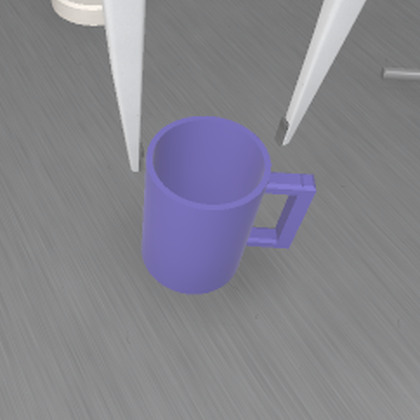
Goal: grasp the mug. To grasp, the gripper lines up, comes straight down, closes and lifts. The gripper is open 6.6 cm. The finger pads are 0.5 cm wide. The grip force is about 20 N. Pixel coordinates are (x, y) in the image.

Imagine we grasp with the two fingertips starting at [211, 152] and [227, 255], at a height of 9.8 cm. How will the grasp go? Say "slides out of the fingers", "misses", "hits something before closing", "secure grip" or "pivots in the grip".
misses
